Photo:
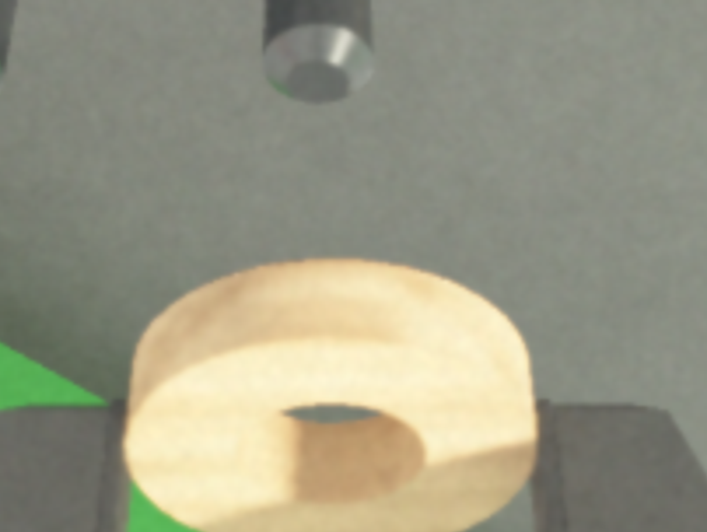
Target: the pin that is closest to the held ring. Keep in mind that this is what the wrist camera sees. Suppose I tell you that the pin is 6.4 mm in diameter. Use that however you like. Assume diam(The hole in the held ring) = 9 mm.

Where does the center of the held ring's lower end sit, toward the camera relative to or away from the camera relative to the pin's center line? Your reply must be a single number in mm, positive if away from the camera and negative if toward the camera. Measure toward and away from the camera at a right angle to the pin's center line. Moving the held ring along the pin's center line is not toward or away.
0
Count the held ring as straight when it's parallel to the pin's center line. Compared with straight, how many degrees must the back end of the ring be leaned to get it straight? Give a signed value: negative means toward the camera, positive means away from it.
-3°
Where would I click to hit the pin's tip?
(317, 82)
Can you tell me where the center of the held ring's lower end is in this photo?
(330, 373)
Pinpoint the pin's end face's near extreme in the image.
(317, 60)
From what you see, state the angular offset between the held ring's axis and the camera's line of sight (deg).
58
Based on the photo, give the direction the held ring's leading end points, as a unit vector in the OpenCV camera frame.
[0.00, -0.66, 0.75]
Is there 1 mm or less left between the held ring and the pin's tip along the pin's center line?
No
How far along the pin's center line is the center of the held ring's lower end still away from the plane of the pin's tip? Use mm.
20 mm
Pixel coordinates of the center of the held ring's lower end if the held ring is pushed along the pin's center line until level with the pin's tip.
(329, 79)
